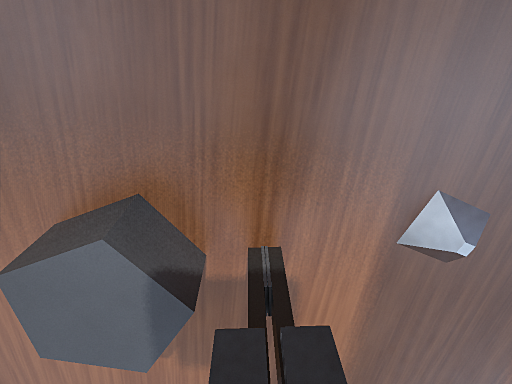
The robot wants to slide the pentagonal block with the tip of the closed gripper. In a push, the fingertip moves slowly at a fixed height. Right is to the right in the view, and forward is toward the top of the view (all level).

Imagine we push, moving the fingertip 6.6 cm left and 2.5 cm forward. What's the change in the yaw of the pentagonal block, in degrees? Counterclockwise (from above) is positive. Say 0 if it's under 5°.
18

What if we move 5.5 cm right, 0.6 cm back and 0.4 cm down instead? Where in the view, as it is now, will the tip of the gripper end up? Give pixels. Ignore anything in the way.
[361, 261]

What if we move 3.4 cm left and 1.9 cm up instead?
[194, 286]

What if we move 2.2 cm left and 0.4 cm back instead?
[223, 266]

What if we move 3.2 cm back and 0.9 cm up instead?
[264, 315]
